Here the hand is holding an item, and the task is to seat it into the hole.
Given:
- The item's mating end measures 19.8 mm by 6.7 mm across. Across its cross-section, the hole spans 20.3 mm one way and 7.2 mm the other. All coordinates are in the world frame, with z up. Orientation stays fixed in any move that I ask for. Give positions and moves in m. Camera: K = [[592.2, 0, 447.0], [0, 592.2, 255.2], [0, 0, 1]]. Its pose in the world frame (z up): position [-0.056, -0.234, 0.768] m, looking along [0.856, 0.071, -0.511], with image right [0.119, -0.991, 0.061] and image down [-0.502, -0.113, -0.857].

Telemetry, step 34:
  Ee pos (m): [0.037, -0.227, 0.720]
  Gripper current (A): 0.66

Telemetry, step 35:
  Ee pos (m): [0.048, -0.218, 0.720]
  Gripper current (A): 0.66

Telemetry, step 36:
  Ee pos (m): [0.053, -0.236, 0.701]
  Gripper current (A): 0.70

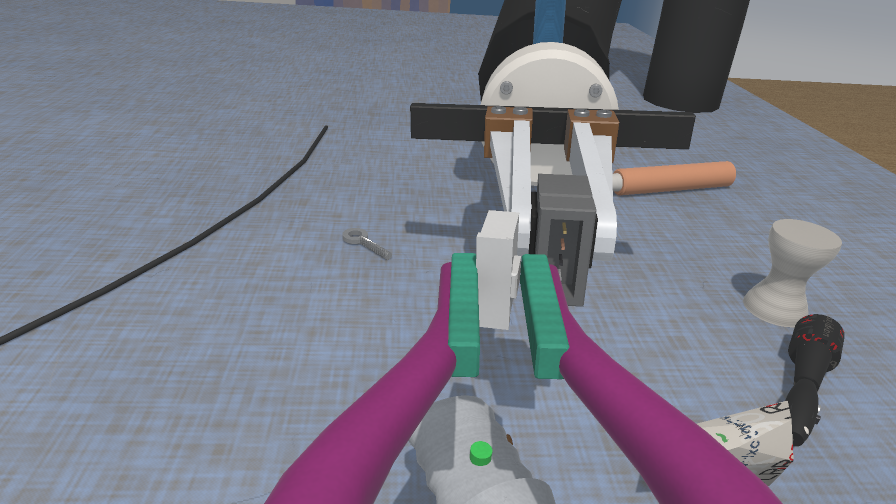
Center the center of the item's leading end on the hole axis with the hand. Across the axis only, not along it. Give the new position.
[0.053, -0.250, 0.699]

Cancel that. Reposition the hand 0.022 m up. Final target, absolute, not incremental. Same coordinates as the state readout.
[0.053, -0.236, 0.723]
